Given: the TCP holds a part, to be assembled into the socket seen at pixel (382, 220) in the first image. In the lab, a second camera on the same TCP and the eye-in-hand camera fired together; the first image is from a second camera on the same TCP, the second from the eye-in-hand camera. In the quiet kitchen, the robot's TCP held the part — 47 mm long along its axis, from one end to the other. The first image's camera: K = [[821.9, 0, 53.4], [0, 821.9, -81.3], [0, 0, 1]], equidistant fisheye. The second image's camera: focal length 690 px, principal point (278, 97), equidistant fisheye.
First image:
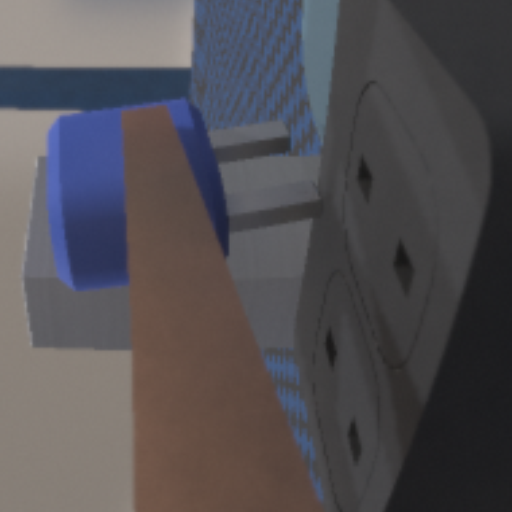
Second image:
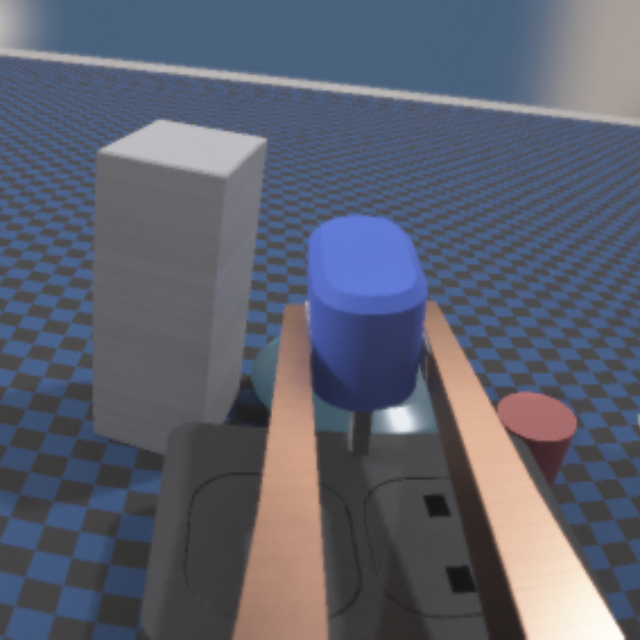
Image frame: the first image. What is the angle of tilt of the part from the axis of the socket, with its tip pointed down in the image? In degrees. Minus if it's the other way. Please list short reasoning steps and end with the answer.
Tip at (302, 164)
30 mm back along its center line: (146, 189)
If it were straight, that would be at (145, 167)
The difference has a component of 22.5 px down in the image
At about 5.25 px/mm, that's 22.5 / 5.25 = 4.3 mm
Its back end leans asin(4.3 / 30) = 8° that way, so its tip points up in the image
So: -8
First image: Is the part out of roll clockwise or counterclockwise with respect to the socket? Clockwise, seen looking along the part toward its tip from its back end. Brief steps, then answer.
Across its tip, its midline runs from (302, 173) to (302, 156)
Matched to the socket, that would run from (302, 173) to (302, 155)
So it's rolled about 2° clockwise
So: clockwise
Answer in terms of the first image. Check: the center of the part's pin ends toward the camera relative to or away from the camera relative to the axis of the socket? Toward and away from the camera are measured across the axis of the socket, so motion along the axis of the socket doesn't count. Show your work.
The first image: tip at (302, 164), socket at (382, 220)
The second image: tip at (353, 417), socket at (448, 540)
Let g be the gap along the axis, d the offset away from the first image's camera, and s the offset downward in the first image
s ≈ -9.8 mm
In the first image it looks 15.1 mm out along the axis: 0.95 g + 0.3 d + 0.01 s = 15.1
In the second image it looks -32.2 mm across the axis (right is positive): -0.88 d - 0.47 s = -32.2
Solving: g = 2.8 mm, d = 41.8 mm
So: away
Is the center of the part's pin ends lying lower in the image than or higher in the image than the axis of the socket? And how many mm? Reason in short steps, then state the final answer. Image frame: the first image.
Tip at (302, 164), socket at (382, 220)
Gap along the axis ≈ 2.8 mm
Pushed straight in, it lands at (316, 164)
Its miss has a component of 58.2 px up in the image
Scale that way ≈ 5.96 px/mm
Offset = 58.2 / 5.96 = 9.8 mm
So: 9.8 mm higher
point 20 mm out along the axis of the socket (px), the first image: (244, 226)
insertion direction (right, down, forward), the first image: [1.00, 0.00, -0.09]
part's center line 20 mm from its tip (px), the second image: (358, 354)
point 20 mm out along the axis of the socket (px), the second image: (473, 472)
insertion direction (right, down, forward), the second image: [-0.11, 0.97, 0.20]
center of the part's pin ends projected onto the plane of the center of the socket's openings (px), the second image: (351, 425)
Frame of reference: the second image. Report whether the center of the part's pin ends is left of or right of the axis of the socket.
left
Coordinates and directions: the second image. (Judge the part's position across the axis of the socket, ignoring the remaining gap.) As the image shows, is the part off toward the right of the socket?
No
